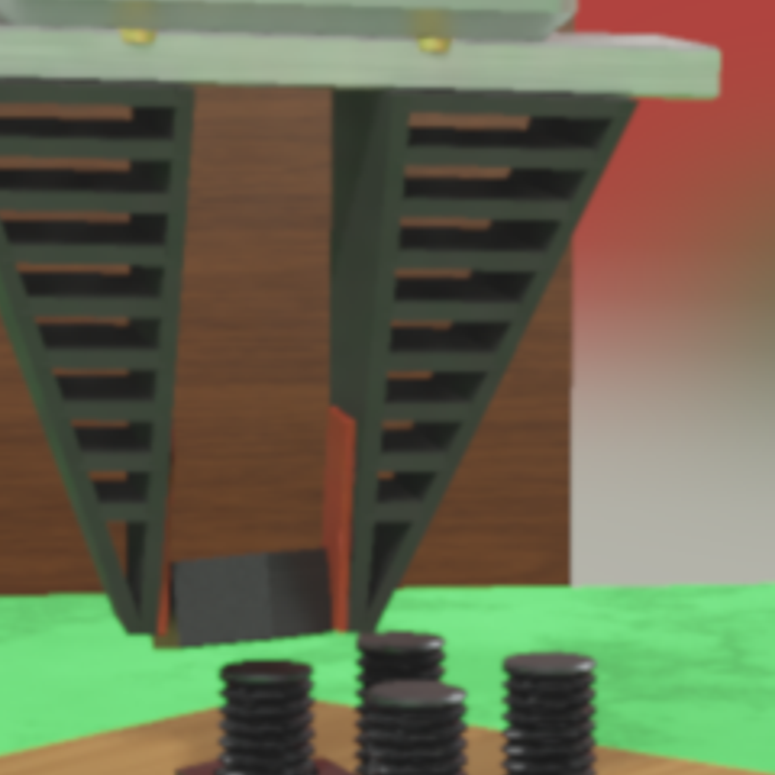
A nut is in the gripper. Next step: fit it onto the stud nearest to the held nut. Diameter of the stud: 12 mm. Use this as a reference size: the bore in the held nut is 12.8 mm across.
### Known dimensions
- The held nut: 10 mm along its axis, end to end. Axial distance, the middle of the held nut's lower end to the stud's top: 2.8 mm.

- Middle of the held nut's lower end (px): [243, 642]
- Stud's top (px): [266, 666]
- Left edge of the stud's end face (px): [218, 666]
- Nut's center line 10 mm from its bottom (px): [235, 558]
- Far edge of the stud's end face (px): [266, 657]
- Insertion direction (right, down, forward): [0.00, 1.00, 0.03]
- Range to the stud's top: 39.6 cm
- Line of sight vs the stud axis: 79.6 degrees
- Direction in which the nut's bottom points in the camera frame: [0.10, 0.99, -0.12]
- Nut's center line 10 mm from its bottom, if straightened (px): [243, 558]
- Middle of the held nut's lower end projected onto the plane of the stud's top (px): [243, 666]
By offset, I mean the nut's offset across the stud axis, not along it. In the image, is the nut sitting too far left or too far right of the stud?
Left
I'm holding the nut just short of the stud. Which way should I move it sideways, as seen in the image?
Right.
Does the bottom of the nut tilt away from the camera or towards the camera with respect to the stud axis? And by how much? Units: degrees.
Towards, 9.0 degrees
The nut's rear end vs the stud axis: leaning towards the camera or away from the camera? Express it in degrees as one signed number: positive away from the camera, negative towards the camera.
9.0
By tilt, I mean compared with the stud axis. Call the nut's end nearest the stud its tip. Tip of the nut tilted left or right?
Right
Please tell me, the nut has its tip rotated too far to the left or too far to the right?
Too far to the right.
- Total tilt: 10.5 degrees
